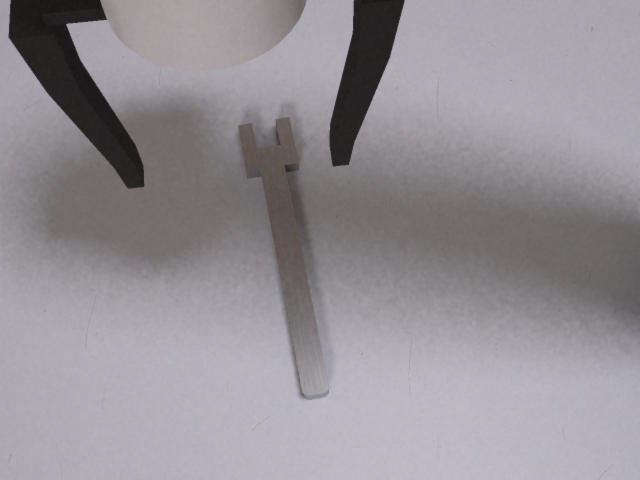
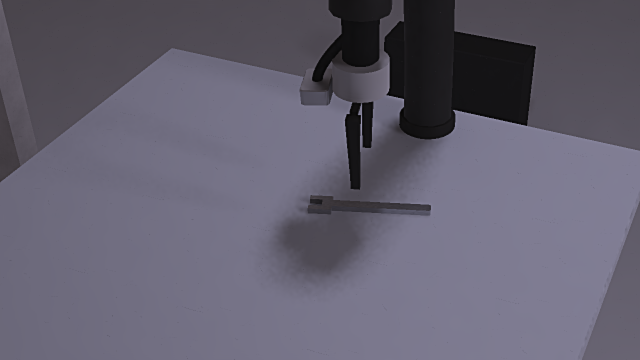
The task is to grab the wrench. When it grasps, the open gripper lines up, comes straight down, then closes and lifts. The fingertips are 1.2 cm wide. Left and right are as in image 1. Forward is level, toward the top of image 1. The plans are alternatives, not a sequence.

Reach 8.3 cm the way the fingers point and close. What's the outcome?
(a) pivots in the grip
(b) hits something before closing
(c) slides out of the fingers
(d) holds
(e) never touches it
d

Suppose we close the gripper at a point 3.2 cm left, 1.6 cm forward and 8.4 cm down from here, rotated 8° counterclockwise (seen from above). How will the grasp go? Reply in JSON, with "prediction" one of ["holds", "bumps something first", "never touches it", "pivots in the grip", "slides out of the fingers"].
{"prediction": "bumps something first"}

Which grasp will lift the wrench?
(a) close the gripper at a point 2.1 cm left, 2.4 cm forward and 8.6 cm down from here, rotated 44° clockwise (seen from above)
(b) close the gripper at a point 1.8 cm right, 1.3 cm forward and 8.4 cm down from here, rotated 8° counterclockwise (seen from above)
(b)

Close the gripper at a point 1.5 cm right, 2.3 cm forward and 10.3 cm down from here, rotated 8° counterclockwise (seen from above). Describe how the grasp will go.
A finger hits the table on the way in.

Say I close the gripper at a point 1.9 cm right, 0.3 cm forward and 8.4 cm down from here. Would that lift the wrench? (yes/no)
yes

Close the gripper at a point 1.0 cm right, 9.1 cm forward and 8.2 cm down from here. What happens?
The fingers miss it, and close on air.
